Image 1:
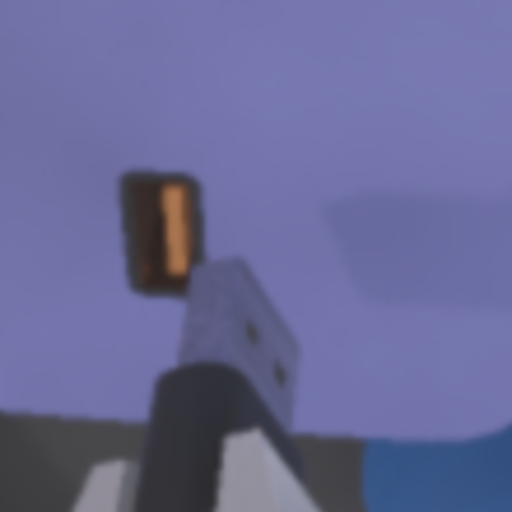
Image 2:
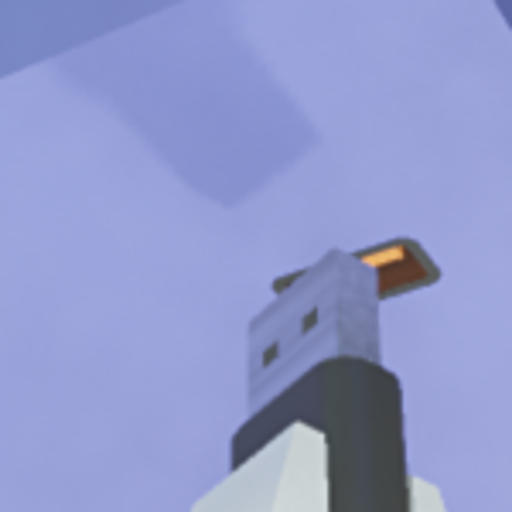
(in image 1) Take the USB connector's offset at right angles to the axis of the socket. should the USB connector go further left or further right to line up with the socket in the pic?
further left

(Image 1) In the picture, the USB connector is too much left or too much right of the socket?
Too much right

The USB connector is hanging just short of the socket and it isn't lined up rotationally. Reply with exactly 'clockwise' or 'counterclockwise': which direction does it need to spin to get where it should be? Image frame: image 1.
clockwise

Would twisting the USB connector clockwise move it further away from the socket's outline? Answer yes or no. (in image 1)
No

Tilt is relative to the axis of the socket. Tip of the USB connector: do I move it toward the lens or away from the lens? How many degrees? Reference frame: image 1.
Away from the lens, 4°

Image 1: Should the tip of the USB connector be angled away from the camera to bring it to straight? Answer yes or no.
yes

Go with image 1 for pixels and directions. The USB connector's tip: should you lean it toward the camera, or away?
away
